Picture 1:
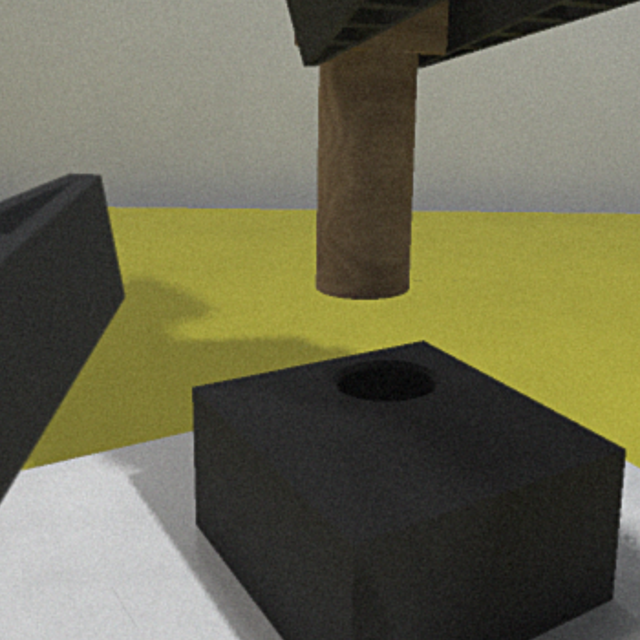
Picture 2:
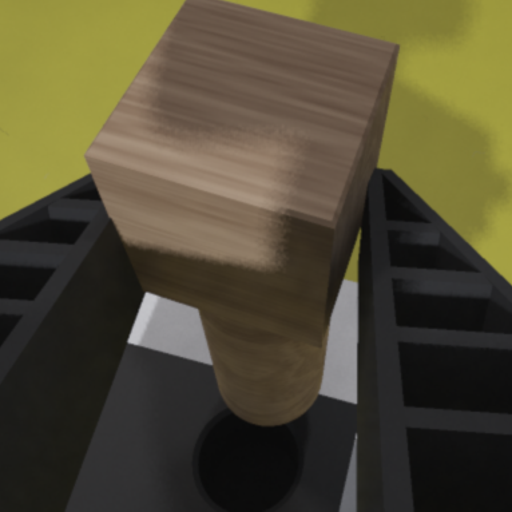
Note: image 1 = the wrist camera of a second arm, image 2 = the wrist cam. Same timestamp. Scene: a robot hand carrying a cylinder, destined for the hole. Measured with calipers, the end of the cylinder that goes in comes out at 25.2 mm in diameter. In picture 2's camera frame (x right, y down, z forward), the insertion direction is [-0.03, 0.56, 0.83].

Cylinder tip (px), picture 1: [362, 286]
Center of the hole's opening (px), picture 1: [386, 379]
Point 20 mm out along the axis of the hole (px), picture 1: [388, 306]
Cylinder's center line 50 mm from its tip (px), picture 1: [367, 101]
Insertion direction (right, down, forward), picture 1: [-0.05, 0.97, 0.22]
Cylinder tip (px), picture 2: [270, 371]
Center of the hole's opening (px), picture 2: [248, 458]
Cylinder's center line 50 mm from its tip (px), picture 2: [264, 277]
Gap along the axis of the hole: 21 mm
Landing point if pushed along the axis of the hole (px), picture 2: [273, 398]
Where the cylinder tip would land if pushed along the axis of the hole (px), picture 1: [361, 359]
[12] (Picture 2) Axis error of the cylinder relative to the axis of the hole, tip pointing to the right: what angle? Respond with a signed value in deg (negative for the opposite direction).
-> -1
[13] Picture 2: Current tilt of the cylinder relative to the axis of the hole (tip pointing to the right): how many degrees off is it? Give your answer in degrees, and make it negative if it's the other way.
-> -1
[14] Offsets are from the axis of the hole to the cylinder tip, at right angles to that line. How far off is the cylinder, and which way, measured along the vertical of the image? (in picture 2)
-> 15 mm toward the top
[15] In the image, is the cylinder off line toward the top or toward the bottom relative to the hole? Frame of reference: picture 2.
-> Toward the top
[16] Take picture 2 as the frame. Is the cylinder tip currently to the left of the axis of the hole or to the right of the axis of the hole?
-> Right
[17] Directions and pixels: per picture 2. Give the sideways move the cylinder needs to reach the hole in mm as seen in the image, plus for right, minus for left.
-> -6 mm
